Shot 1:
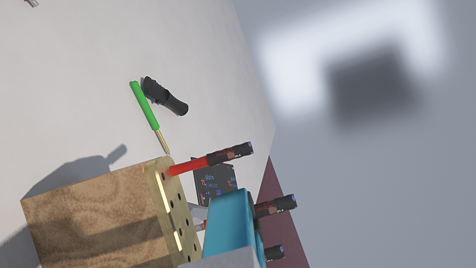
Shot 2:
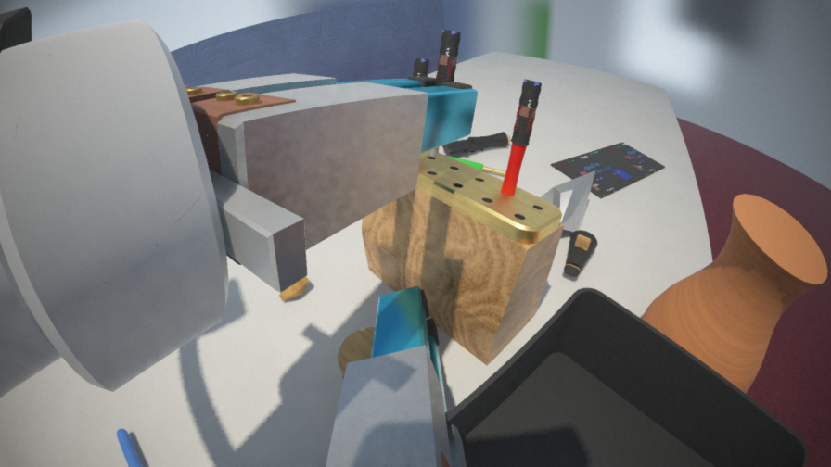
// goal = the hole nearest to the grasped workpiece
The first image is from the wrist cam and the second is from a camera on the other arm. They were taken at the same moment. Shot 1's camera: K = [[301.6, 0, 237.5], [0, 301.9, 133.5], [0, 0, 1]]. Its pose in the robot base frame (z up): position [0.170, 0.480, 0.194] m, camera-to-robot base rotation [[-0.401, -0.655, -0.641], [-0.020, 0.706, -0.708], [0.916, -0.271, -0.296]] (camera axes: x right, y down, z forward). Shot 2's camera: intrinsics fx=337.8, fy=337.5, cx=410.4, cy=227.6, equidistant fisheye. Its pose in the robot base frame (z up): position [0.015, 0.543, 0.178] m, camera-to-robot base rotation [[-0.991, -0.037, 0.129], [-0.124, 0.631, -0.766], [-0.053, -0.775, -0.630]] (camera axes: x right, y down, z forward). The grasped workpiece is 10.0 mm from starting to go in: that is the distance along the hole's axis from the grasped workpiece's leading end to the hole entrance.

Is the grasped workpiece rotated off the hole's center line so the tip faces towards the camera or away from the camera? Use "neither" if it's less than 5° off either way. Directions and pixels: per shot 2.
neither
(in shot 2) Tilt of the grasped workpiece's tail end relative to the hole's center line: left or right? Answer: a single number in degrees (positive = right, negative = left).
0
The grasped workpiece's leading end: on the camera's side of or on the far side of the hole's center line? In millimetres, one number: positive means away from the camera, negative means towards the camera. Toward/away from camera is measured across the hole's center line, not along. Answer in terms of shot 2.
-1.0
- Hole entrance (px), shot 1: [180, 232]
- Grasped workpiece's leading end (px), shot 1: [195, 228]
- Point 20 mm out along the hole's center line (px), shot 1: [211, 223]
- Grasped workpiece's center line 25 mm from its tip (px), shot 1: [235, 217]
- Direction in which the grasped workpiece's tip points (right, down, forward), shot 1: [-0.95, 0.29, 0.07]
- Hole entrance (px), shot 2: [432, 173]
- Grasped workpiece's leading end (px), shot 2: [433, 155]
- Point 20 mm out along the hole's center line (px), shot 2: [437, 136]
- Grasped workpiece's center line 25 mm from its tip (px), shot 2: [440, 106]
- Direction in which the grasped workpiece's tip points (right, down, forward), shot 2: [-0.12, 0.86, 0.50]
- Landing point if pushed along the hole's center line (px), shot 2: [431, 173]
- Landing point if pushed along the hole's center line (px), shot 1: [180, 233]
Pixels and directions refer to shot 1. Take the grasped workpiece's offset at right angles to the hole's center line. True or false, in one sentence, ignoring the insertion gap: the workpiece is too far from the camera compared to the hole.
False, it is not too far from the camera.
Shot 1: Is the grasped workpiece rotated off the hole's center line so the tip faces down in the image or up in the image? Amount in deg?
0°
